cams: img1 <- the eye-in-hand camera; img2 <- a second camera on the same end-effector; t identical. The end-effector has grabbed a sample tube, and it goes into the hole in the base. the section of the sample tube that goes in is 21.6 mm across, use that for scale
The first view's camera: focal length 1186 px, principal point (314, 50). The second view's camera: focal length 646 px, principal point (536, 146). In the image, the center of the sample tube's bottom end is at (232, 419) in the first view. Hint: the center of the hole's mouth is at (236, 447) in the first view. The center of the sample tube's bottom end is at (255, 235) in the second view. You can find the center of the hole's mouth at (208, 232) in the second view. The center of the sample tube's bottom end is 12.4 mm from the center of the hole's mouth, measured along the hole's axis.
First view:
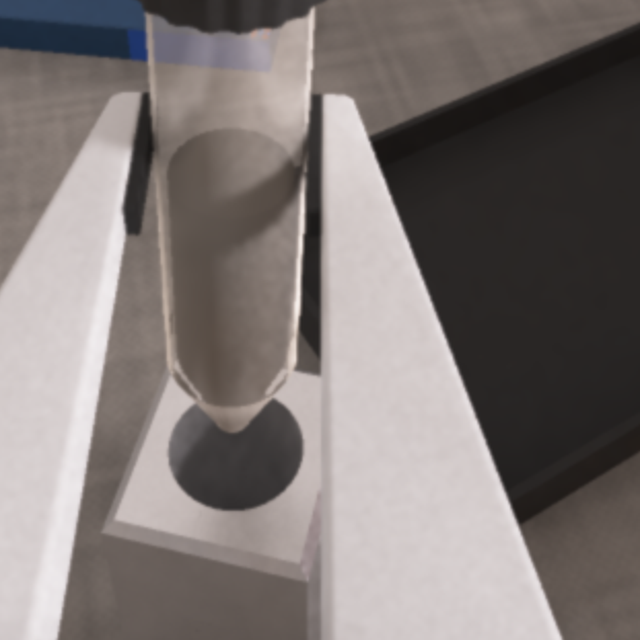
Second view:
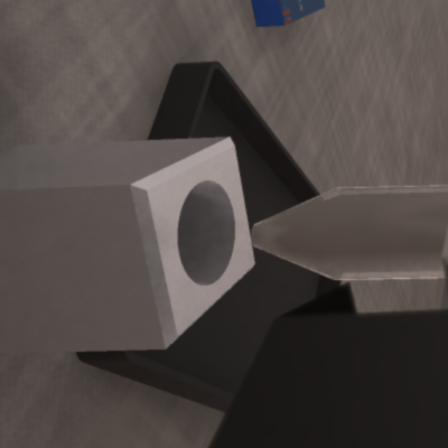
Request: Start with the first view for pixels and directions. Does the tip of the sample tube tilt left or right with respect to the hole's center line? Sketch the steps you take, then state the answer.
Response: Tip at (232, 419)
50 mm back along its center line: (231, 225)
If it were straight, that would be at (219, 231)
The difference has a component of 11.8 px right
At about 6.71 px/mm, that's 11.8 / 6.71 = 1.8 mm
Its rear end leans asin(1.8 / 50) = 2° that way, so its tip points left
Final answer: Left
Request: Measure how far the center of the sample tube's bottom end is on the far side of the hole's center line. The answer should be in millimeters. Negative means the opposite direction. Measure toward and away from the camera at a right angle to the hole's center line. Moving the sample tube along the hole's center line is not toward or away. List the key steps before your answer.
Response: The first view: tip at (232, 419), hole at (236, 447)
The second view: tip at (255, 235), hole at (208, 232)
Let g be the gap along the axis, d the offset away from the first view's camera, and s the offset to the right in the first view
s ≈ -0.3 mm
In the first view it looks 4.8 mm out along the axis: 0.52 g + 0.85 d = 4.8
In the second view it looks 10.0 mm out along the axis: 0.87 g + 0.37 d + 0.32 s = 10.0
Solving: g = 12.4 mm, d = -2.0 mm
Final answer: -2.0
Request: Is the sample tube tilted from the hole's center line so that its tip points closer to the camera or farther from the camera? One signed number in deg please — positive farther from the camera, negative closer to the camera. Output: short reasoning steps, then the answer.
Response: If it were straight, the sample tube would be seen about 33° from end-on
It's seen about 34° from end-on
Its rear end leans 34 - 33 = 1° farther from the camera, so its tip points closer to the camera
Final answer: -1
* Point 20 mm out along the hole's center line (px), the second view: (290, 229)
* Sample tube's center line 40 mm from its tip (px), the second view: (425, 231)
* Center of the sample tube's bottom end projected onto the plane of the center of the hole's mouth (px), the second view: (204, 237)
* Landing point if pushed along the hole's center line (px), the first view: (234, 457)
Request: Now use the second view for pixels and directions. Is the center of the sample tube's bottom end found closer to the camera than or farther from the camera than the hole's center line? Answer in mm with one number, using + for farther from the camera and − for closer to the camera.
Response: -1.7
